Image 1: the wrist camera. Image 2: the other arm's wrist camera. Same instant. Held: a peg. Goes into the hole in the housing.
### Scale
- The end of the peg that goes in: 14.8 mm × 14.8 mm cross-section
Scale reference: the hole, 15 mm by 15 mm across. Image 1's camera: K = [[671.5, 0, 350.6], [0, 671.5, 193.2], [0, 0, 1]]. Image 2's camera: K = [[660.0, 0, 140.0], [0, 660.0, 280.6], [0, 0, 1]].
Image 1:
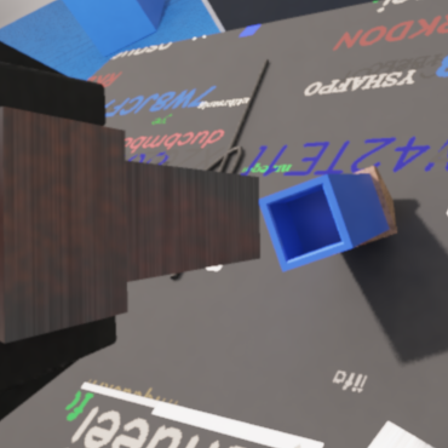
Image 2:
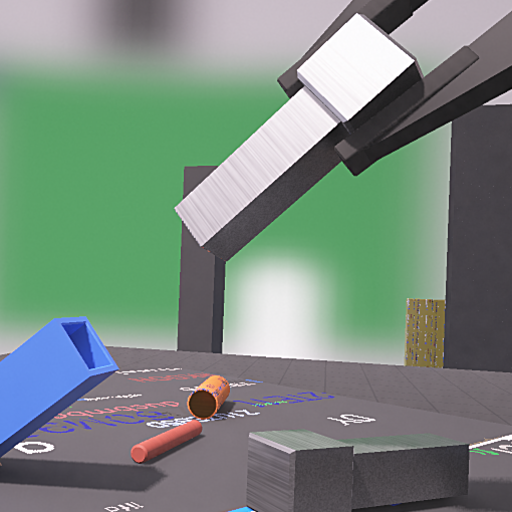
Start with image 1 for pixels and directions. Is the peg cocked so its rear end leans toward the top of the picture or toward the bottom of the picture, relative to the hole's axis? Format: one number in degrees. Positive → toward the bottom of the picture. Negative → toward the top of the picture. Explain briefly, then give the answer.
Tip at (223, 218)
50 mm back along its center line: (26, 223)
If it were straight, that would be at (39, 249)
The difference has a component of 28.6 px toward the top of the picture
At about 8.94 px/mm, that's 28.6 / 8.94 = 3.2 mm
Its rear end leans asin(3.2 / 50) = 4° that way, so its tip points toward the bottom of the picture
Answer: -4

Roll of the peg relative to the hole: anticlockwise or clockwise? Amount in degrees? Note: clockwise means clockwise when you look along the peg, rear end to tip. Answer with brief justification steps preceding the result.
Across its tip, its midline runs from (222, 178) to (223, 258)
Matched to the hole, that would run from (211, 180) to (234, 256)
So it's rolled about 18° clockwise
Answer: 18° clockwise

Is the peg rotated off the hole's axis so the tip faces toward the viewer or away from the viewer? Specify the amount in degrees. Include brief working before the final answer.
If it were straight, the peg would be seen about 24° from end-on
It's seen about 26° from end-on
Its rear end leans 26 - 24 = 2° away from the viewer, so its tip points toward the viewer
Answer: 2° toward
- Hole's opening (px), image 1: (304, 223)
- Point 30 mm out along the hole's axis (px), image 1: (262, 234)
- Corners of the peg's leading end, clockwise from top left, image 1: (186, 180), (259, 176), (261, 258), (187, 259)
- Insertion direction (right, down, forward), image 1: [0.22, -0.03, 0.97]
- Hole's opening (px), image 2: (87, 344)
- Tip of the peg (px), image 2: (200, 235)
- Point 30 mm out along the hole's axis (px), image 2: (166, 283)
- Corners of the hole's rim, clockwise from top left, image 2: (62, 324), (86, 322), (112, 363), (89, 368)
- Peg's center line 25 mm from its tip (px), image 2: (270, 172)
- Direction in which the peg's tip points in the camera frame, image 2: [-0.71, 0.64, 0.29]
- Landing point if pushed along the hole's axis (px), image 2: (78, 331)
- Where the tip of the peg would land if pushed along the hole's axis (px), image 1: (297, 205)

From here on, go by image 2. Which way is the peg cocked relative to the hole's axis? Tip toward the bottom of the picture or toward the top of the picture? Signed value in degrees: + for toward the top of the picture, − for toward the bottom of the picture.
-4

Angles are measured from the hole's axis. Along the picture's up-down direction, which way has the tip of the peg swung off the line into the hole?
Downward
